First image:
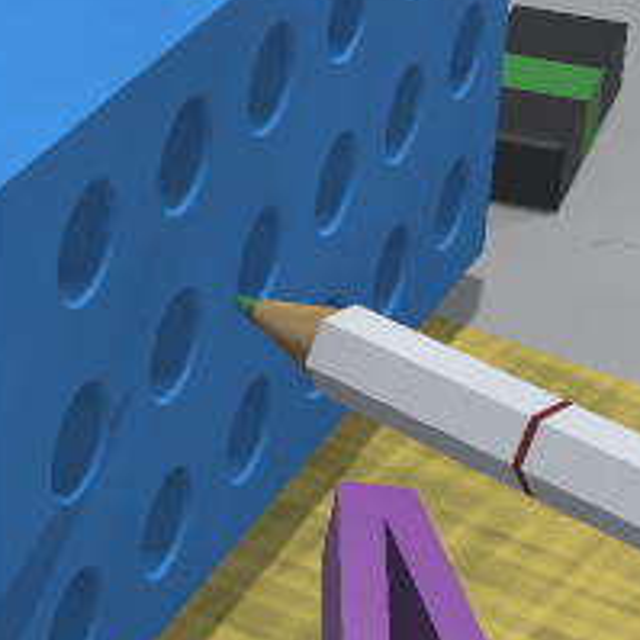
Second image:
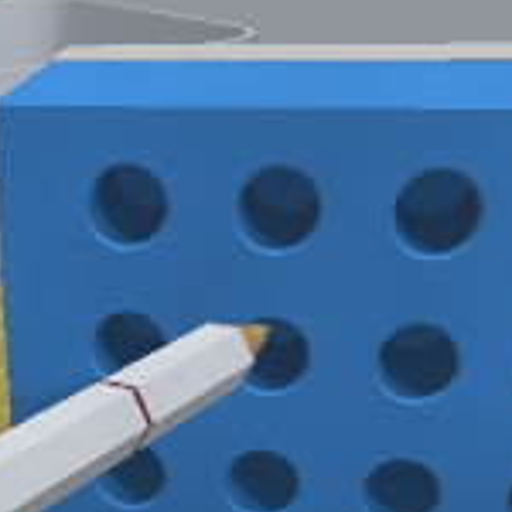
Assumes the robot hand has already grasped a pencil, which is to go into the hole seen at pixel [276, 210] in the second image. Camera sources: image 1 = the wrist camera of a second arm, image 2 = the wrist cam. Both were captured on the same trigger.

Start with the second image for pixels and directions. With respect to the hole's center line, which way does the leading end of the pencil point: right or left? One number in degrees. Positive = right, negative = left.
21

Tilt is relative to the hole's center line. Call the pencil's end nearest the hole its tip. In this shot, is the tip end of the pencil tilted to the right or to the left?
It's tilted to the right.

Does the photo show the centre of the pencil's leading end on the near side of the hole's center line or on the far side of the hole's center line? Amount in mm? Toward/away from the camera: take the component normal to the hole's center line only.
far side, 14.6 mm
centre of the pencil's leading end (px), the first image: (238, 301)
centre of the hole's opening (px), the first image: (186, 156)
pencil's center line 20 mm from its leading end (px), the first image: (383, 370)
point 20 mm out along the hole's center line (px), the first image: (370, 201)
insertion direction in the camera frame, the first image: [-0.89, -0.23, 0.39]
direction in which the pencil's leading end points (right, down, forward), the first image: [-0.67, -0.31, 0.67]
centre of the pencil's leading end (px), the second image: (268, 328)
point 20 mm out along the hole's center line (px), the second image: (263, 252)
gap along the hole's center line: 6.5 mm
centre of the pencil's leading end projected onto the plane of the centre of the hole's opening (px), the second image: (273, 313)
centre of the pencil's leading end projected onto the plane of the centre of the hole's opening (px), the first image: (180, 286)
